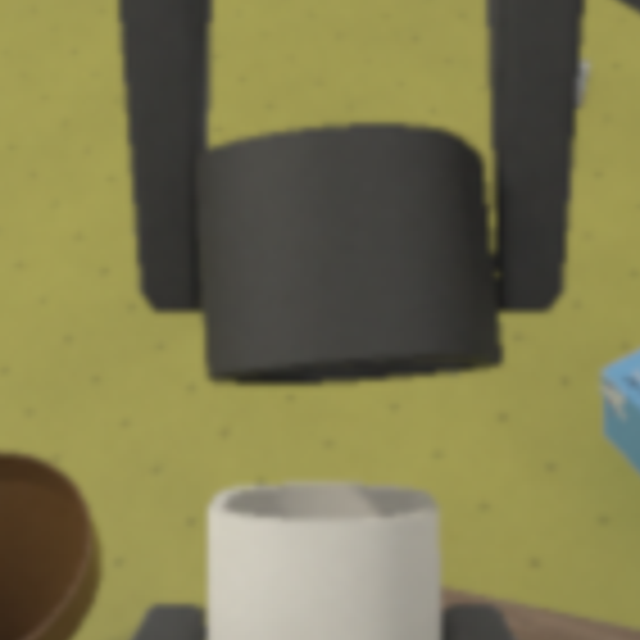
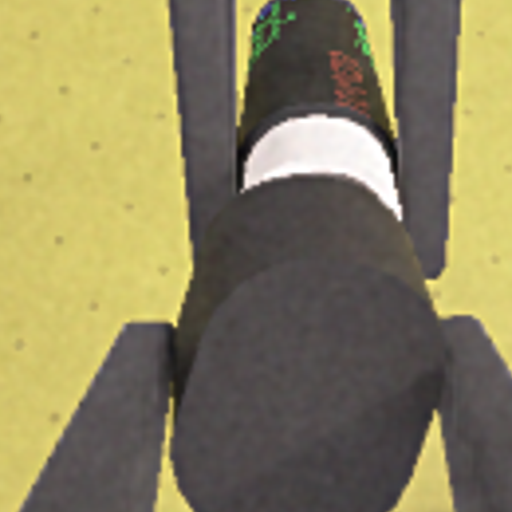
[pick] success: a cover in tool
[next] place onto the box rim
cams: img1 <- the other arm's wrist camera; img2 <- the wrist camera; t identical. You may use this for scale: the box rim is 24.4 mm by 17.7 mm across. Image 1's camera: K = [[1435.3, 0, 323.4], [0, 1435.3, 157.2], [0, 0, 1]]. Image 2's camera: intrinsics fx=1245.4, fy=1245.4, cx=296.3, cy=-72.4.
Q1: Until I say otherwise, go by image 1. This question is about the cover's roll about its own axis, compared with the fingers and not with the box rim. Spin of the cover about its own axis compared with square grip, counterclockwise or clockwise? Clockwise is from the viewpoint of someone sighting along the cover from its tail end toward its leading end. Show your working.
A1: Across its leading end, its midline runs from (235, 385) to (493, 361)
Square in the fingers, that would run from (226, 383) to (494, 363)
So it's rolled about 18° clockwise
Final answer: clockwise
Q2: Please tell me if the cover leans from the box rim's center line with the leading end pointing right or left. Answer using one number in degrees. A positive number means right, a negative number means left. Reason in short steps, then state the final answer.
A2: Leading end at (360, 373)
10 mm back along its center line: (351, 250)
If it were straight, that would be at (360, 249)
The difference has a component of 9.0 px left
At about 12.29 px/mm, that's 9.0 / 12.29 = 0.7 mm
Its tail end leans asin(0.7 / 10) = 4° that way, so its leading end points right
Final answer: 4
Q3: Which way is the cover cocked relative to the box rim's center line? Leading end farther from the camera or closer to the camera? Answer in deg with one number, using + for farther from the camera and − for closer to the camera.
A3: -5
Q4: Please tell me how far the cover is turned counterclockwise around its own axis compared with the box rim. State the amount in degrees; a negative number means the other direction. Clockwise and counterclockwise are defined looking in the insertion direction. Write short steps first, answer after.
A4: Across its leading end, its midline runs from (235, 385) to (493, 361)
Matched to the box rim, that would run from (226, 383) to (494, 363)
So it's rolled about 18° clockwise
Final answer: -18
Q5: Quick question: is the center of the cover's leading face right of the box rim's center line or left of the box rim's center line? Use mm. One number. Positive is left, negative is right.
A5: -3.0
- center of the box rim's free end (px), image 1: (323, 501)
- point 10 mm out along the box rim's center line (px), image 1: (323, 374)
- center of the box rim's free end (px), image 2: (321, 267)
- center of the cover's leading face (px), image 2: (293, 305)
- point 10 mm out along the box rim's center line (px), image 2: (323, 308)
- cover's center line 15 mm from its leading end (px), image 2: (306, 393)
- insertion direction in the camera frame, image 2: [0.00, -0.13, 0.99]
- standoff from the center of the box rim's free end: 10.1 mm
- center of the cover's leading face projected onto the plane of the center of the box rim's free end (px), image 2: (293, 264)
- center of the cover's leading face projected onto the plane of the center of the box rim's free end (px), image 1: (360, 501)
